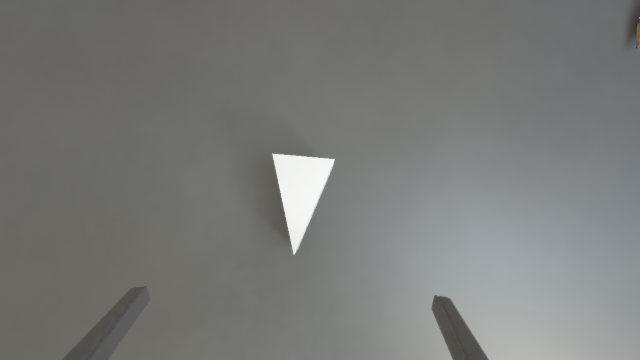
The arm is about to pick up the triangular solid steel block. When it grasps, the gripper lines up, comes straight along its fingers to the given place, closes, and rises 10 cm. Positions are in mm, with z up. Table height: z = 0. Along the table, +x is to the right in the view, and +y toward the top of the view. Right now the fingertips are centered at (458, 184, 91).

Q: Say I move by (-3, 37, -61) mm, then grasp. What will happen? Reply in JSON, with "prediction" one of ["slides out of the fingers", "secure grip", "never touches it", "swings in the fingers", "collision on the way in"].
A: {"prediction": "secure grip"}

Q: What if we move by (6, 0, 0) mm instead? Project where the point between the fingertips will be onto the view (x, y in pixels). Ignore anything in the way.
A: (305, 297)

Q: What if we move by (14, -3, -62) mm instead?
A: (324, 272)

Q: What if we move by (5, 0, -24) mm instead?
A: (306, 282)

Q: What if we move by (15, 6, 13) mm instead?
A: (331, 290)

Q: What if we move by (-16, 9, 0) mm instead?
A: (249, 272)

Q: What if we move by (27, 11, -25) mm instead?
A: (352, 259)

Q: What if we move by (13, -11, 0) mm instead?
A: (325, 325)
